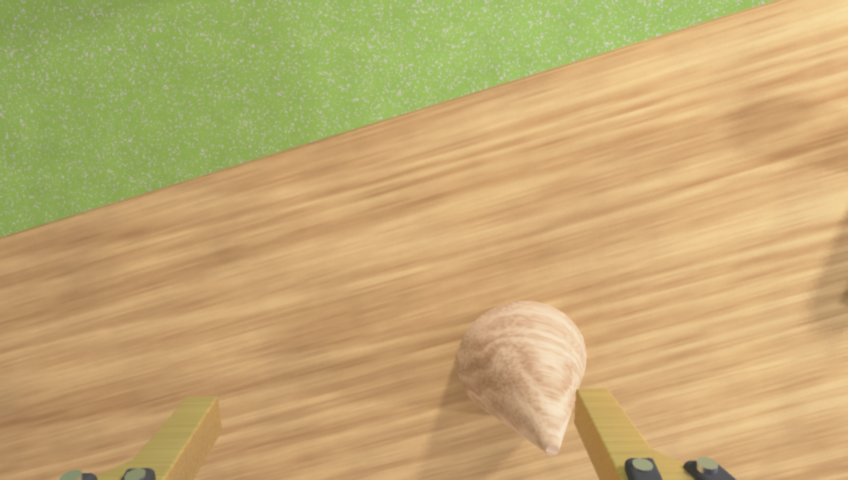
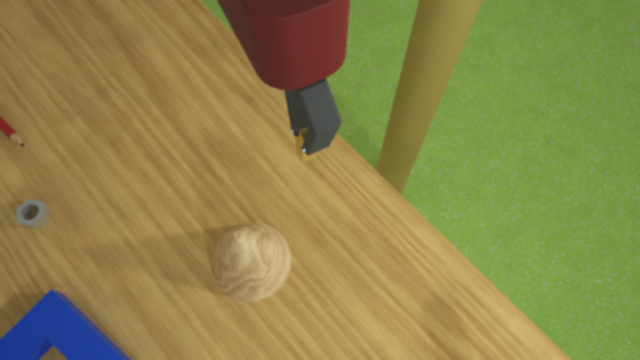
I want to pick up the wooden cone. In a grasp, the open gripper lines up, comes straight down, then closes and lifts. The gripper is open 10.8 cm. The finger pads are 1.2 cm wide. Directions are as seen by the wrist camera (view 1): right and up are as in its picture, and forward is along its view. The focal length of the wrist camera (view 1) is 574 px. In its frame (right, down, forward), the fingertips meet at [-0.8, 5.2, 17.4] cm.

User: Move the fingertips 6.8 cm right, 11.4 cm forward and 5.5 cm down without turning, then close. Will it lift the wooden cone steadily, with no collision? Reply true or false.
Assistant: false

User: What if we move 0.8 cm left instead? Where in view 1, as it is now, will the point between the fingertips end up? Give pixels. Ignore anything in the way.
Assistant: [372, 410]

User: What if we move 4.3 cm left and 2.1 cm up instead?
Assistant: [256, 341]

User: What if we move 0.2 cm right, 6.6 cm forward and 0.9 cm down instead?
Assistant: [409, 385]

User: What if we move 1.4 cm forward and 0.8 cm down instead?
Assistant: [399, 422]

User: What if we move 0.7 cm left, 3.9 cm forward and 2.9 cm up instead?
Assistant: [382, 302]

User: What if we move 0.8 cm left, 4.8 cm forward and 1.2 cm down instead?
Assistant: [382, 403]

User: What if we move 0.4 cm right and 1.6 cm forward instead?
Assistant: [411, 397]
